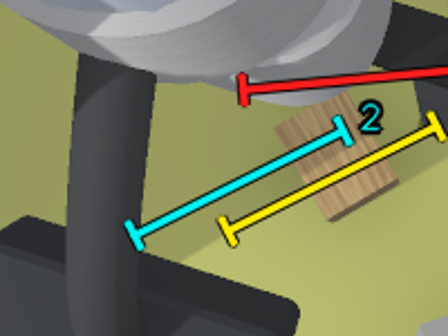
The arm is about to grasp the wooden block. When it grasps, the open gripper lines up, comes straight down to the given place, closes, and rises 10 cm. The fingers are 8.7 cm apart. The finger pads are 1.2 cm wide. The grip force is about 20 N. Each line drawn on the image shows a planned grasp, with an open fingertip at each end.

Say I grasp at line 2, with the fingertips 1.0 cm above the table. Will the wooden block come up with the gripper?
No.
